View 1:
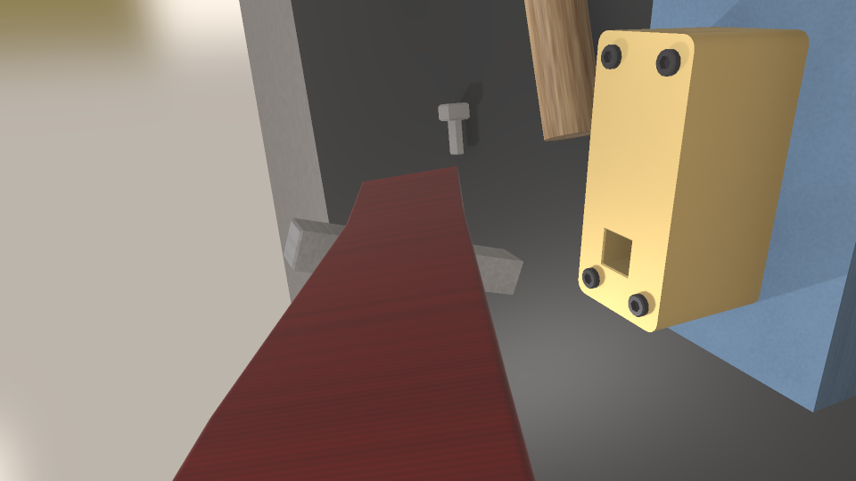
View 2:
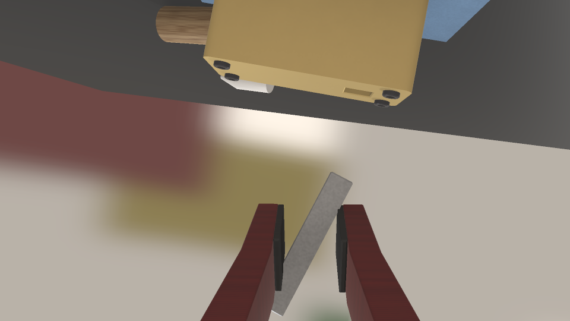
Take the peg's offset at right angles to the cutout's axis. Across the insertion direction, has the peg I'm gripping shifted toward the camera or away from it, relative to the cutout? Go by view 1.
It has shifted away from the camera.
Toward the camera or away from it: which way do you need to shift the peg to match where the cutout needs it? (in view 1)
Toward
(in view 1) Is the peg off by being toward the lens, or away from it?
Away from the lens, 1 mm.
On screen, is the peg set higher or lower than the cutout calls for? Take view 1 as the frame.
higher
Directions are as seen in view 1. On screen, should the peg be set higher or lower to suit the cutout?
lower
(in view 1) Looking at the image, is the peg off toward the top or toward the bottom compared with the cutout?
It's off toward the top of the image.
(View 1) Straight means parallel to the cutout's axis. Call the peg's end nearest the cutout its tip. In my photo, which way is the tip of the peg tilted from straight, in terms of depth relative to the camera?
Away from the camera
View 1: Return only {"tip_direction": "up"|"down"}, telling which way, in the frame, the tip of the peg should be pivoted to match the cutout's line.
{"tip_direction": "up"}
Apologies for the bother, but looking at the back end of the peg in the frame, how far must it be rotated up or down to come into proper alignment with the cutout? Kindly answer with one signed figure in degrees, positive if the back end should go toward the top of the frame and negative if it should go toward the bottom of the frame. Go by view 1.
-15°
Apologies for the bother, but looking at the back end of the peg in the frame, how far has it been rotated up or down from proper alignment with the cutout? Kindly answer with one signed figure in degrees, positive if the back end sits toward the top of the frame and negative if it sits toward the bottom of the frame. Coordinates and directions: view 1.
+15°
